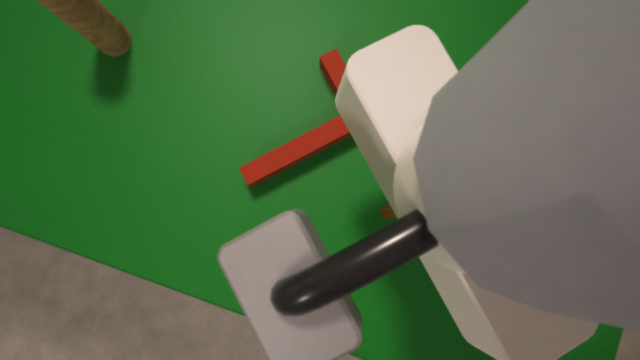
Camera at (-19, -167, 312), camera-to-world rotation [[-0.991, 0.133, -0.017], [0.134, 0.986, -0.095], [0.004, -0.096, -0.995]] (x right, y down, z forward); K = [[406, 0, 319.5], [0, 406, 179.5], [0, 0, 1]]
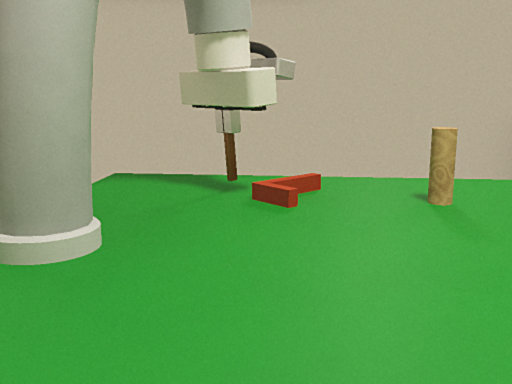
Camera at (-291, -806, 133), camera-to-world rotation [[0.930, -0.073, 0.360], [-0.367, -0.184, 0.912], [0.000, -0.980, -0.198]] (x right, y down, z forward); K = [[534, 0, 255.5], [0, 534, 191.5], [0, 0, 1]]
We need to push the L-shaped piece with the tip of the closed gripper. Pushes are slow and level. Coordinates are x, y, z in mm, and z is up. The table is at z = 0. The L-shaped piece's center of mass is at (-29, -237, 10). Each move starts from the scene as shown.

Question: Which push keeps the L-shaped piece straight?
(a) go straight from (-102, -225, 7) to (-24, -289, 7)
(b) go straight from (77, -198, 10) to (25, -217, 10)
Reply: (b)
